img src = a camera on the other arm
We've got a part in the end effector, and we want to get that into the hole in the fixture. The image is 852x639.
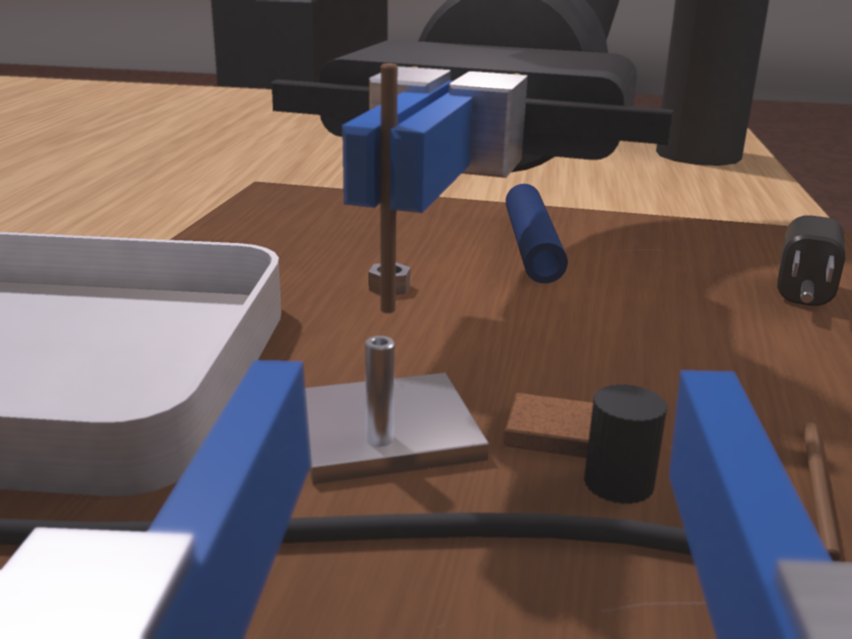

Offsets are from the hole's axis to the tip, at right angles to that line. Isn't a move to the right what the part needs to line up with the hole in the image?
No

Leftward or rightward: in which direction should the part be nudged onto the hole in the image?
Leftward

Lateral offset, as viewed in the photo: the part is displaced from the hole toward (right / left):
Right
